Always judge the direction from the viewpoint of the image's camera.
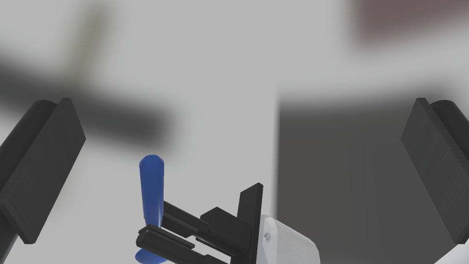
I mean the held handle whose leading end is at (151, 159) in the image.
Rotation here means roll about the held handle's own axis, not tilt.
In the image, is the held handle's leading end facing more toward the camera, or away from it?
toward
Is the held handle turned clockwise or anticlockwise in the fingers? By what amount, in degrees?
anticlockwise, 19°
